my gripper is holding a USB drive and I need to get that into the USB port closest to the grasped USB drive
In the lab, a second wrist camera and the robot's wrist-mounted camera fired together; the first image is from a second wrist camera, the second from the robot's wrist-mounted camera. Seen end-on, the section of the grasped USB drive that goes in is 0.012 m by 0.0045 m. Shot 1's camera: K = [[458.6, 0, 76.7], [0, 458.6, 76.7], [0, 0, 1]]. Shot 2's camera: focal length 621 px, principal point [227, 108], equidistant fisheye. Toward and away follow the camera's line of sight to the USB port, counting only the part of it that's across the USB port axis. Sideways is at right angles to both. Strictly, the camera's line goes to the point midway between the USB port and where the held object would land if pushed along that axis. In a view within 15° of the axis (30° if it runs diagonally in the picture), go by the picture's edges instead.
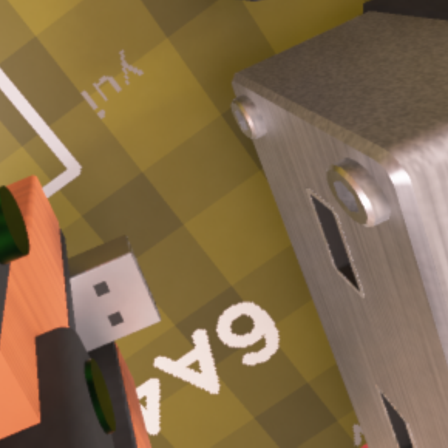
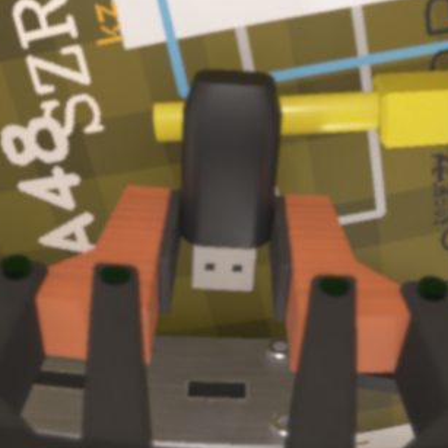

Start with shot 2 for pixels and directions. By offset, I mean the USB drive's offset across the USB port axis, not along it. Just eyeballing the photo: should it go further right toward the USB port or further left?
It should go further left.

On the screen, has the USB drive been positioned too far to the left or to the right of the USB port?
It has been positioned too far to the right.

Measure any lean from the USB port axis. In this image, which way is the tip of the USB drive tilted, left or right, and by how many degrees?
Left, 2 degrees

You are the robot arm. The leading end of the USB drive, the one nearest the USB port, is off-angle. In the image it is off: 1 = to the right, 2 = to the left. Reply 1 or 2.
2

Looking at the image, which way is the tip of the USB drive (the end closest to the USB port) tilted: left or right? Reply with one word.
left

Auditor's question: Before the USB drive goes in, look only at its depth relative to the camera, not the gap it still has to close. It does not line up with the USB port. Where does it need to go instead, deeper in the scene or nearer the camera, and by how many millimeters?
Nearer the camera, 7.6 mm

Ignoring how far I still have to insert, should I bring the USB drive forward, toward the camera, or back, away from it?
I should bring it forward.

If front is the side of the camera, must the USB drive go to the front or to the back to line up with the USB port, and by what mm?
To the front, 7.6 mm.
